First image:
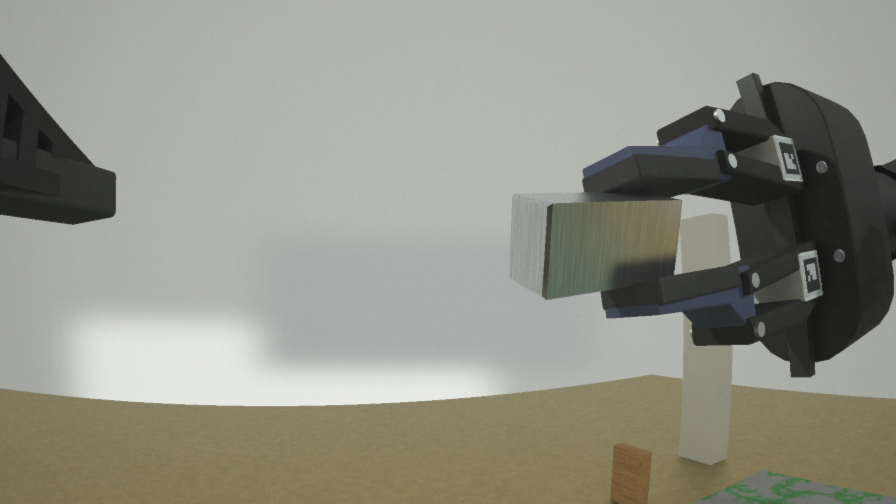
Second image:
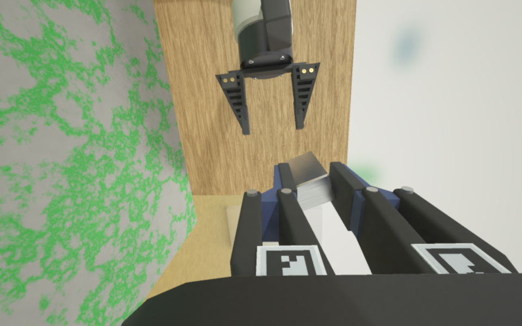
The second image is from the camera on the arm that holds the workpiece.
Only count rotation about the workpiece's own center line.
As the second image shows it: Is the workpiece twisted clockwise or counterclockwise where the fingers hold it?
Counterclockwise
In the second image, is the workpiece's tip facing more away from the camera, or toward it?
Away
